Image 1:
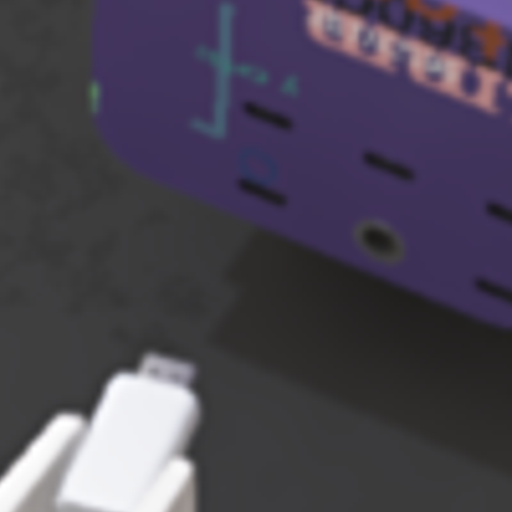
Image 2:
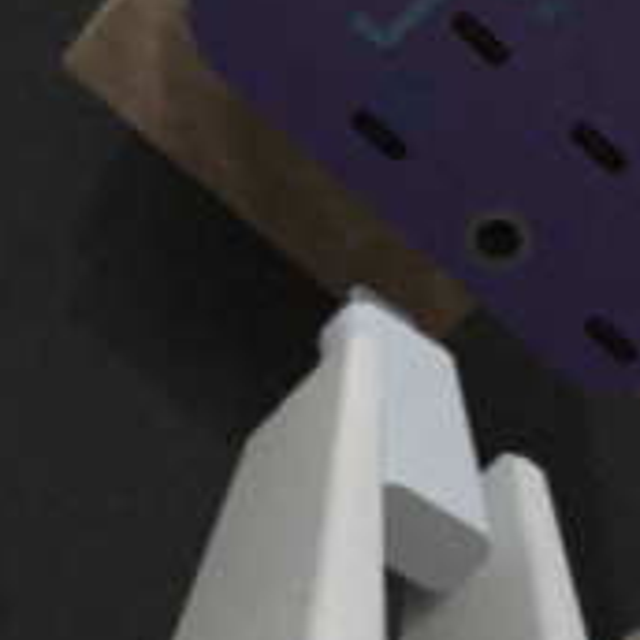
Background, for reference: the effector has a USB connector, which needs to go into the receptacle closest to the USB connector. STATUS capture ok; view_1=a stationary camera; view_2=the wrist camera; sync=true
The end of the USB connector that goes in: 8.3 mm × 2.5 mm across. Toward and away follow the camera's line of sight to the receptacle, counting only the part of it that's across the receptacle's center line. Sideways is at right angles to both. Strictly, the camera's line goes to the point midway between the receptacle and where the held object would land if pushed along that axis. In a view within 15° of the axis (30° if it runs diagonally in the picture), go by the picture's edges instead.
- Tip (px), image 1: [172, 365]
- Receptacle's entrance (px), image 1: [262, 192]
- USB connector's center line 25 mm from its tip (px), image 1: [116, 485]
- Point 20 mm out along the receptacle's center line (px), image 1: [203, 277]
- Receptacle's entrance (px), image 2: [379, 136]
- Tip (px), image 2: [379, 310]
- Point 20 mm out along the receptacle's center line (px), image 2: [371, 207]
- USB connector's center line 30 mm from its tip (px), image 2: [412, 516]
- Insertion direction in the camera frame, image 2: [0.03, -0.32, 0.95]
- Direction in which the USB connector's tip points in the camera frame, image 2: [-0.11, -0.39, 0.91]
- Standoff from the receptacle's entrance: 37 mm
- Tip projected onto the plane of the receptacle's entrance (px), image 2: [393, 160]
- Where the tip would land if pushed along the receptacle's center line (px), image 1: [282, 206]

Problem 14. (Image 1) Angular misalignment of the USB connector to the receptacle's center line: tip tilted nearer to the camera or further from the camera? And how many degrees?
Further, 5°

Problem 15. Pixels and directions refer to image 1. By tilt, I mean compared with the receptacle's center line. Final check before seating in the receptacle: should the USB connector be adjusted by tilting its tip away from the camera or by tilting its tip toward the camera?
It should be adjusted by tilting its tip 5° toward the camera.

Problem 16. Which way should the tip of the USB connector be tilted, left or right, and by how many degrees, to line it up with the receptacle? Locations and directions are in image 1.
Right, 8 degrees

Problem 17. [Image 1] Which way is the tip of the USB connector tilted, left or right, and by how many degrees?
Left, 8 degrees

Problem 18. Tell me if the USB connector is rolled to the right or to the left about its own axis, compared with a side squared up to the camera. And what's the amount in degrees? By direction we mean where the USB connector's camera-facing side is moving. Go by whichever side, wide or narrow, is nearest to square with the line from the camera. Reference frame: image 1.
Hard to tell from this view: probably between 33° left and 5° right. I'd look again from closer, or from another side.
